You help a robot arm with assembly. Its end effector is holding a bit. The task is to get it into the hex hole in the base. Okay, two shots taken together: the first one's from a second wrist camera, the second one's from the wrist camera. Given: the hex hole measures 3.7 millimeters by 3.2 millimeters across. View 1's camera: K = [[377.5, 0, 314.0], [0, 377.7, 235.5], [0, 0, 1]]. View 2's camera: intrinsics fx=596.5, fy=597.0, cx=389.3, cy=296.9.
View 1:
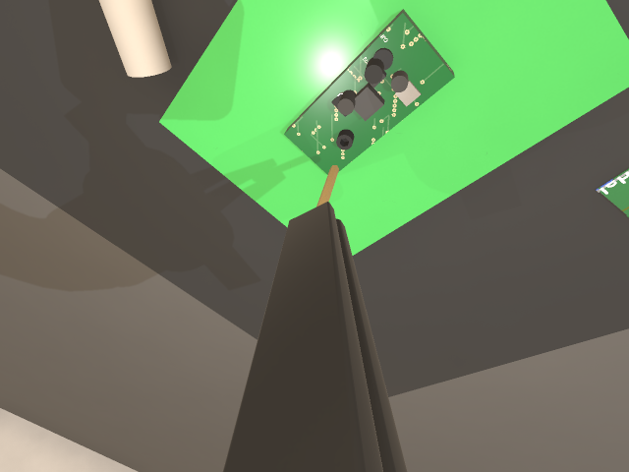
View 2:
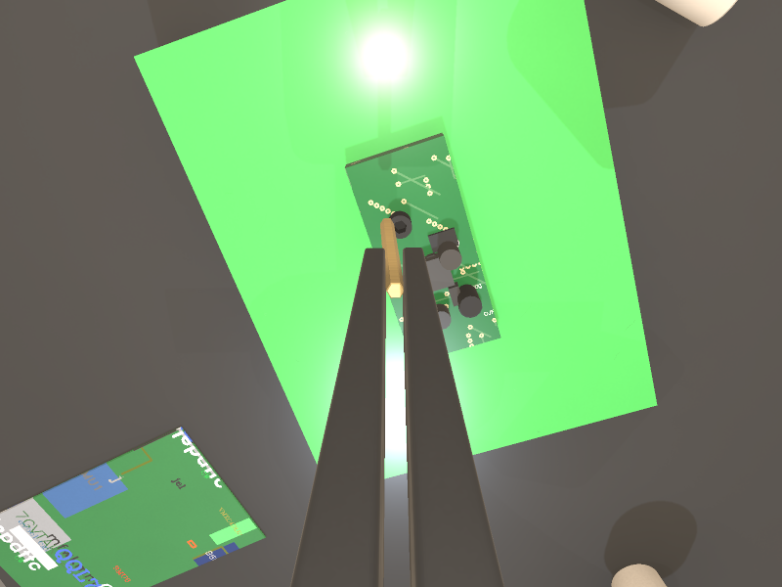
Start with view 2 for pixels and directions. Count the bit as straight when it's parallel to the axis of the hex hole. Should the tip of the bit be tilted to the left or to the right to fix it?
The tip should be tilted to the right.
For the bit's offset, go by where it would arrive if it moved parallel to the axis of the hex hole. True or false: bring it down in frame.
True
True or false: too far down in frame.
False
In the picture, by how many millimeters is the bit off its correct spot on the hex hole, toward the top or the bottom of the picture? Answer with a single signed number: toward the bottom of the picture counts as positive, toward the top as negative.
-3.9 mm
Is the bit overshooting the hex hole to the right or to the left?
left
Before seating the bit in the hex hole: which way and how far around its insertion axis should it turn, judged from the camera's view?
counterclockwise 17°
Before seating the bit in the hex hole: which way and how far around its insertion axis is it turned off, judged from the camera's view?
clockwise 17°
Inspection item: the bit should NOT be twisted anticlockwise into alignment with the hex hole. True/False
False
